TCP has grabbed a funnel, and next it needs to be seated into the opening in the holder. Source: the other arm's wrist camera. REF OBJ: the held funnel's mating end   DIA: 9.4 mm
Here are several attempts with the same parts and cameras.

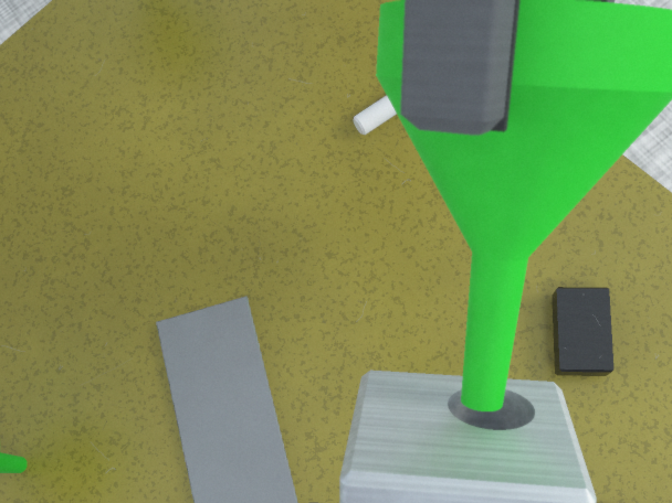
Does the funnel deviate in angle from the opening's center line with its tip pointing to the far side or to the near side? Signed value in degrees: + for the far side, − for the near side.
-4
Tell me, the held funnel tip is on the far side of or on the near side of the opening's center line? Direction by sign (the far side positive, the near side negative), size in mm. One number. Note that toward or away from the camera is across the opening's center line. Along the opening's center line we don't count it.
1
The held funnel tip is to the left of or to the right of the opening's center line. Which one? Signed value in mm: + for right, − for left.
-2
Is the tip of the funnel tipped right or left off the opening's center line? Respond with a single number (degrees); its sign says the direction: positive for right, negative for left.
-1
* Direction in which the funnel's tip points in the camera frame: [-0.05, 0.94, 0.34]

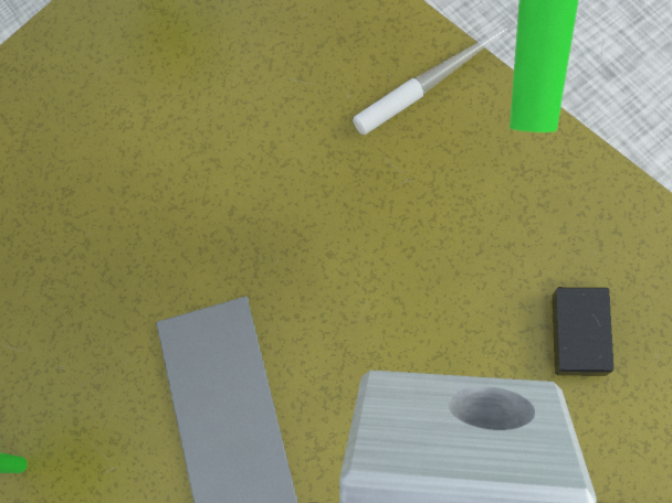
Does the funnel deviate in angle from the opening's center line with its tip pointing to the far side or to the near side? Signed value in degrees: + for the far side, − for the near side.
-1
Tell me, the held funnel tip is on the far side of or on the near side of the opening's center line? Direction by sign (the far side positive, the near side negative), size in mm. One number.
8
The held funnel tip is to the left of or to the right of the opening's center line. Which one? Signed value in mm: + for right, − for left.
2
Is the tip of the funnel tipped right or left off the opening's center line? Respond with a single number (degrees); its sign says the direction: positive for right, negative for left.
0
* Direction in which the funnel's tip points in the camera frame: [-0.02, 0.92, 0.40]

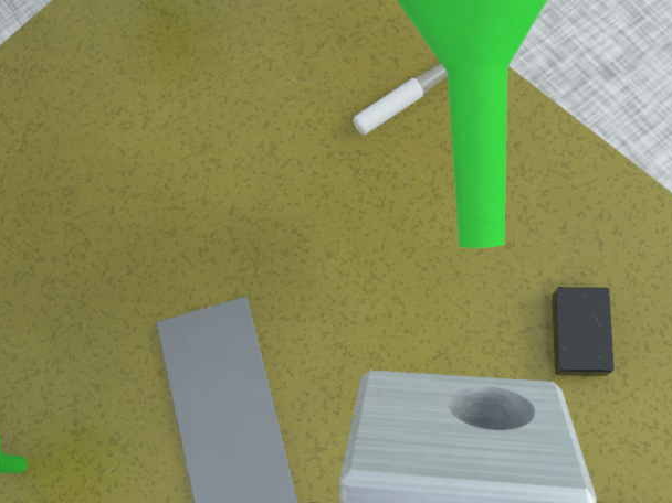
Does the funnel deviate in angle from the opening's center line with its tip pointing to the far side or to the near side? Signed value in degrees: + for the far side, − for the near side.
-10
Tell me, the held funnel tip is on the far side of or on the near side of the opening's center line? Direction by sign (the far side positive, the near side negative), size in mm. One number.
1
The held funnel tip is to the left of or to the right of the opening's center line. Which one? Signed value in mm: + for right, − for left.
-4
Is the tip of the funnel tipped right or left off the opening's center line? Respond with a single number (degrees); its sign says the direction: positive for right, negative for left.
7
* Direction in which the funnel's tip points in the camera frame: [0.07, 0.97, 0.23]

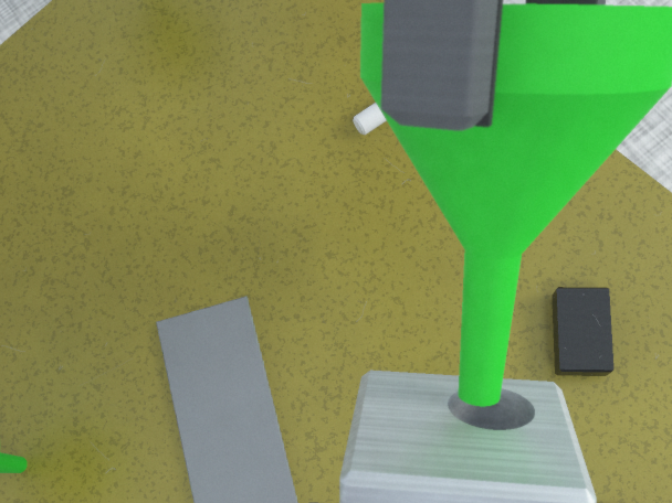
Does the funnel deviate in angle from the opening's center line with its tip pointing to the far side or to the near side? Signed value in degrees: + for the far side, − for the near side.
0
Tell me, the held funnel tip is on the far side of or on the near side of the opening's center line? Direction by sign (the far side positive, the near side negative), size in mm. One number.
1
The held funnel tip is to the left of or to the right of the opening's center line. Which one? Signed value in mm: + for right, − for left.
-2
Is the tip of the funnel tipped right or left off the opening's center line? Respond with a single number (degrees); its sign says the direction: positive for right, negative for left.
0
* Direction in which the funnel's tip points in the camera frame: [-0.01, 0.91, 0.41]

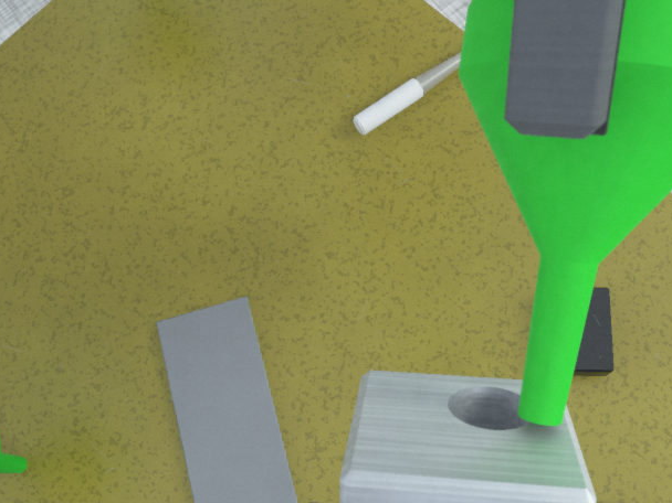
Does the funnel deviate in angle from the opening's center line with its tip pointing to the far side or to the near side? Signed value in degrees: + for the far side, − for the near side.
-14
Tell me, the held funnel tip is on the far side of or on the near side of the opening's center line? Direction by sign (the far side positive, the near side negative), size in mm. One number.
-3
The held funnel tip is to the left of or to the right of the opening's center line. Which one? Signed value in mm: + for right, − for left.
9
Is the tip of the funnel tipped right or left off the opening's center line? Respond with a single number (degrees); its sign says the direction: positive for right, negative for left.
-3
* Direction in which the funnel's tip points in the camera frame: [-0.13, 0.97, 0.20]

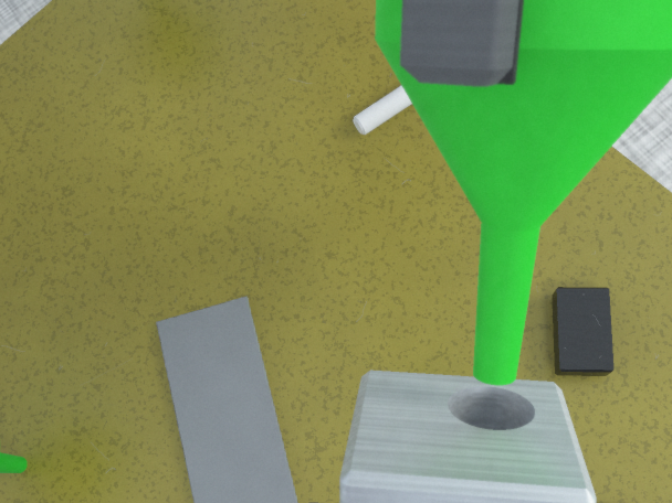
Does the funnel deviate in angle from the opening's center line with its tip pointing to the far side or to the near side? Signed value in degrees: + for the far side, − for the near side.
0
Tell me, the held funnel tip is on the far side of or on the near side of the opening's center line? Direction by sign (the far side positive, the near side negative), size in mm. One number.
0
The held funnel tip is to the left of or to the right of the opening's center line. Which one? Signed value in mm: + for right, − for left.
0
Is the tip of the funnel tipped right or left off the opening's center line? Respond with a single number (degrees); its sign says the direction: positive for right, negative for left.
0
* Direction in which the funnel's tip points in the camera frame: [-0.01, 0.91, 0.41]

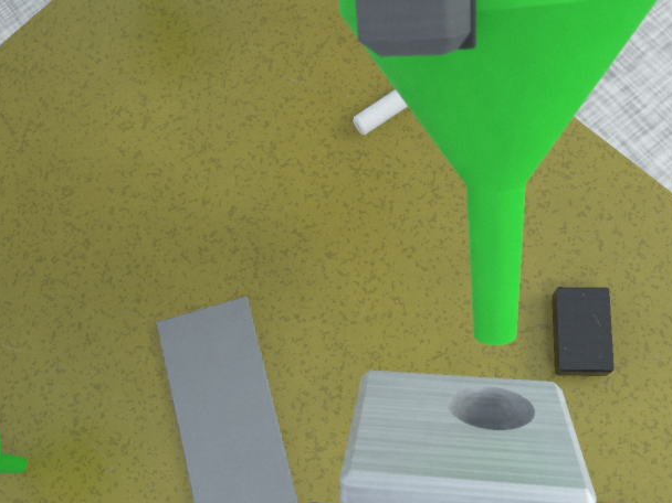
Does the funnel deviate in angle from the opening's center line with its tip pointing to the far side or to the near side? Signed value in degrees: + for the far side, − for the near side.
4
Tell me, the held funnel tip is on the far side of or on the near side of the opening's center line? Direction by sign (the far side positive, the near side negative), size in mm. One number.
4
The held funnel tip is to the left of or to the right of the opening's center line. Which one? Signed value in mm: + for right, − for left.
-1
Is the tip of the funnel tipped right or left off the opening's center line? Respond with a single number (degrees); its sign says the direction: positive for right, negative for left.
5
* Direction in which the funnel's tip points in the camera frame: [0.09, 0.89, 0.46]

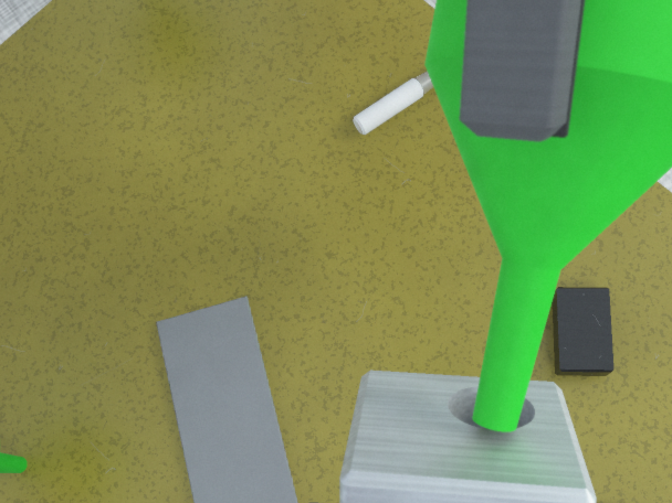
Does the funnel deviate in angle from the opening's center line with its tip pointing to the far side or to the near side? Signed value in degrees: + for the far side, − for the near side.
-12
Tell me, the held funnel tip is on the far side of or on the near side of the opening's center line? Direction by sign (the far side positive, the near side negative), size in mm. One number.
-8
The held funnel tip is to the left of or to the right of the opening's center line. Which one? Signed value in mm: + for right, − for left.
1
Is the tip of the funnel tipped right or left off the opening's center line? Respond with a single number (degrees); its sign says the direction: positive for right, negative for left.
-6
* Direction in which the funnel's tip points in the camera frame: [-0.17, 0.96, 0.24]
